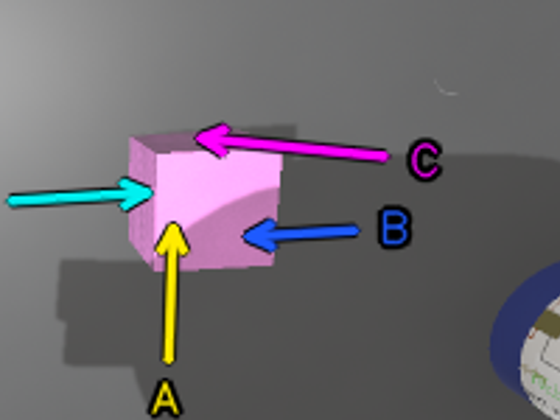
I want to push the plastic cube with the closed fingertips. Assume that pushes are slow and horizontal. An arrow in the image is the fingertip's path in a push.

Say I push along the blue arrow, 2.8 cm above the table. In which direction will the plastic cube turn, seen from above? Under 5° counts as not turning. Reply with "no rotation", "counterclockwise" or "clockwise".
clockwise

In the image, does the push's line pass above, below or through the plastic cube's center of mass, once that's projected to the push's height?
Below it
